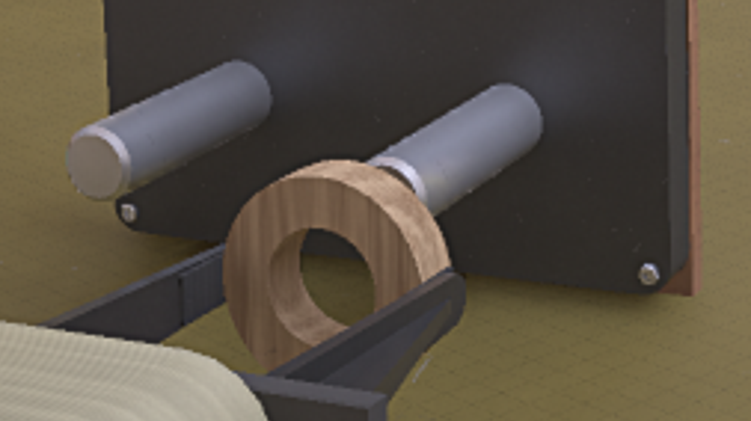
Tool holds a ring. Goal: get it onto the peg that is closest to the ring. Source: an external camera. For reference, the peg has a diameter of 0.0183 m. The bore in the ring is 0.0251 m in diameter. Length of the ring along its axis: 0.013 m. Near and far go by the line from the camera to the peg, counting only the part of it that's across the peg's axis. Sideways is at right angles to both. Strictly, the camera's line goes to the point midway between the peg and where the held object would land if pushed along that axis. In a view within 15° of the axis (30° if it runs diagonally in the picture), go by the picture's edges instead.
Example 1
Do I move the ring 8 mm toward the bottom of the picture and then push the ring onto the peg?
No. That move goes the wrong way. Move the ring 8 mm toward the top of the picture. Then guide it straight on.
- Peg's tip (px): (386, 198)
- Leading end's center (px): (352, 269)
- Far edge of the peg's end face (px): (362, 215)
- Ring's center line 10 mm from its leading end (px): (328, 283)
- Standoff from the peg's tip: 25 mm
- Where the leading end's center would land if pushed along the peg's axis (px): (406, 231)
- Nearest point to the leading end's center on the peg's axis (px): (330, 234)
